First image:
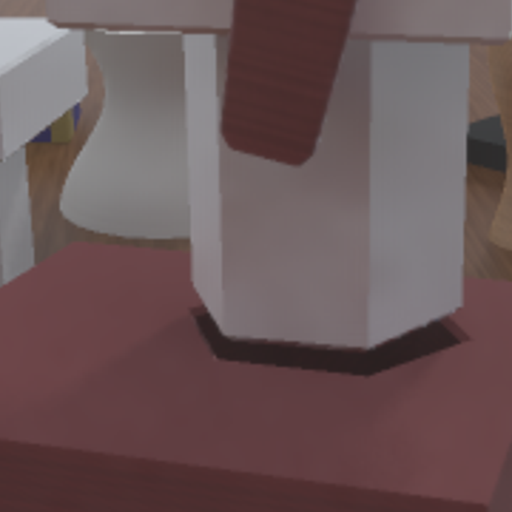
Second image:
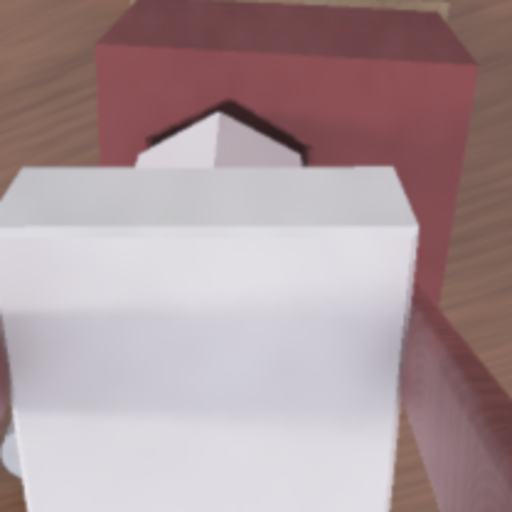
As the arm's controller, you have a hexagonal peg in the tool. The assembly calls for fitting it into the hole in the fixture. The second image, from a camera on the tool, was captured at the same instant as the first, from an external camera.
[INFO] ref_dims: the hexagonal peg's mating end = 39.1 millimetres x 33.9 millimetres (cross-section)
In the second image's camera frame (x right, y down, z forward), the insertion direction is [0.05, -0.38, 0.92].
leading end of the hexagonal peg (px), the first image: (324, 303)
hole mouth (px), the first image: (325, 323)
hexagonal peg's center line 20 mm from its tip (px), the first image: (323, 168)
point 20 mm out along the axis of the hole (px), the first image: (327, 186)
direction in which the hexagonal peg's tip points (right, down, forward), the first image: [0.01, 0.94, 0.34]
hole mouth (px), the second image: (228, 185)
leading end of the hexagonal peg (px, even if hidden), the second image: (220, 193)
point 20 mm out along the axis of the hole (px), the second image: (219, 231)
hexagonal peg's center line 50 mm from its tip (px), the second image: (210, 341)
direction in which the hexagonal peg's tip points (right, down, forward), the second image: [-0.01, -0.38, 0.92]
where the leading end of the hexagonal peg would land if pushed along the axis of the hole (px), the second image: (221, 188)
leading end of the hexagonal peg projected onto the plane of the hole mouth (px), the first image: (323, 320)
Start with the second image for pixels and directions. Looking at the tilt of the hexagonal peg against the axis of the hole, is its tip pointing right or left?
left
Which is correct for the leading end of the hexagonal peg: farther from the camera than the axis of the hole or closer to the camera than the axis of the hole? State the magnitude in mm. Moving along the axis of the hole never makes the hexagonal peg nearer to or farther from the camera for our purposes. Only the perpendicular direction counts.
farther, 0.9 mm
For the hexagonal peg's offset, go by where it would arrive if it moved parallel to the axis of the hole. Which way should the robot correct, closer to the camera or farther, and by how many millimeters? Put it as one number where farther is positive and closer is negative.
-0.9 mm
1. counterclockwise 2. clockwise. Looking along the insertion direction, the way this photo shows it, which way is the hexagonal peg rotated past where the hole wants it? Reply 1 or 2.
1
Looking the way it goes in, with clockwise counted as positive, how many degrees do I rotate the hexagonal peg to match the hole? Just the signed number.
+2
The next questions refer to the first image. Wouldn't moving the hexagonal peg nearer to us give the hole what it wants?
Yes
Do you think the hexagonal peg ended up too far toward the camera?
No
